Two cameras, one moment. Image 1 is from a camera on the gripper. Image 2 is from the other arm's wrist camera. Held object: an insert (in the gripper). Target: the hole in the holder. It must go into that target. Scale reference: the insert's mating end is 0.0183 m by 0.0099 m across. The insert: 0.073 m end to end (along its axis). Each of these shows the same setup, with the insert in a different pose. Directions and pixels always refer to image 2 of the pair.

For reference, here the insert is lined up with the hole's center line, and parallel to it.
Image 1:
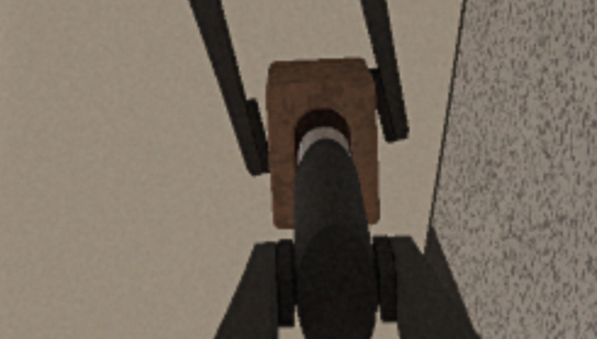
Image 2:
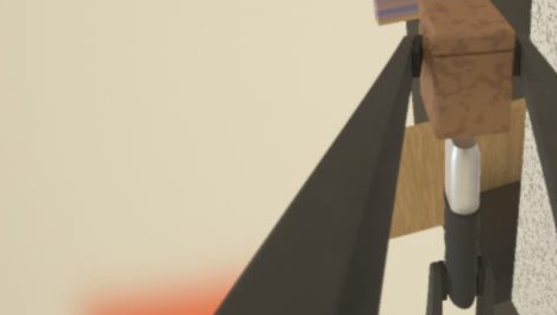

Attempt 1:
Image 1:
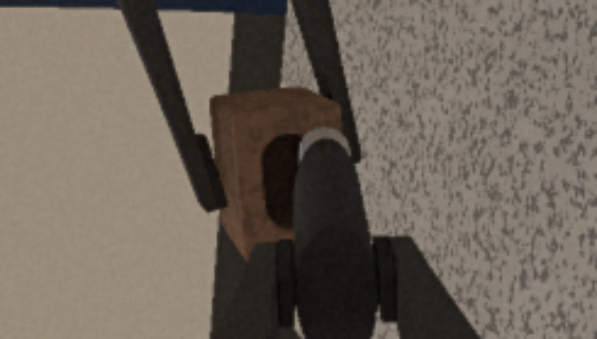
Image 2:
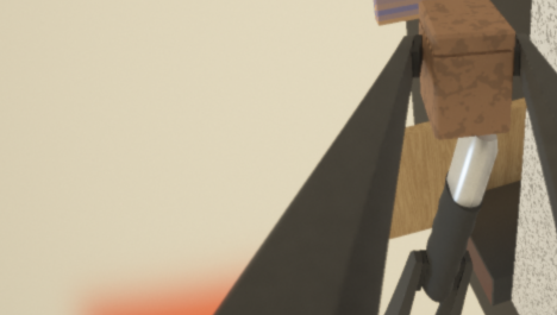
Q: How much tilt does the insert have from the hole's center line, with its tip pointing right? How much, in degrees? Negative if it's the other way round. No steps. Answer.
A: 12.9
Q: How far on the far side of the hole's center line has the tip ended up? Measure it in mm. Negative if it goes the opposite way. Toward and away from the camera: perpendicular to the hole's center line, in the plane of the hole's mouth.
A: -2
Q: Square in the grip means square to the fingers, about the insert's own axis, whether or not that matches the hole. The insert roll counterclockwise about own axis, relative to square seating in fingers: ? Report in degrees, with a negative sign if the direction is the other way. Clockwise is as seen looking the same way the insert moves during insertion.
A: 0.0
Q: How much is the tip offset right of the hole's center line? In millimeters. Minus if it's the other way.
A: 6
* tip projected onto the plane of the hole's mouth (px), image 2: (483, 114)

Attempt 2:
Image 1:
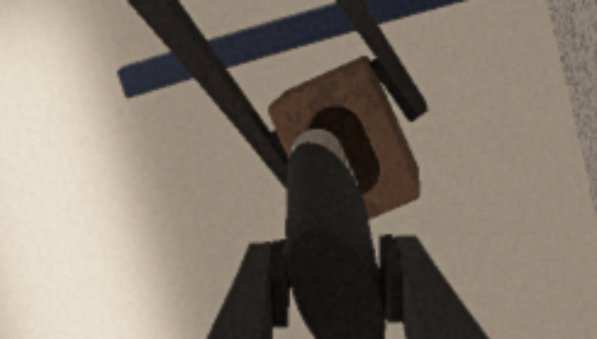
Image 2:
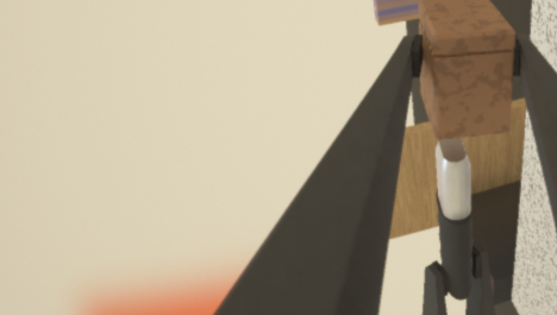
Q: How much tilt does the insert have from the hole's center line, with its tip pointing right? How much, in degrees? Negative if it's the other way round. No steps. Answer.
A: -1.4
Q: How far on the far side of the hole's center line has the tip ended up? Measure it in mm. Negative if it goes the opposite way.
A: -1
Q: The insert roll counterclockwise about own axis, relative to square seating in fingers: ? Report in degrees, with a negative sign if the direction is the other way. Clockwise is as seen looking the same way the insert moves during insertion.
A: 21.3
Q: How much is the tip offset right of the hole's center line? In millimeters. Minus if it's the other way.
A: -3
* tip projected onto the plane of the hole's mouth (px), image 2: (452, 112)
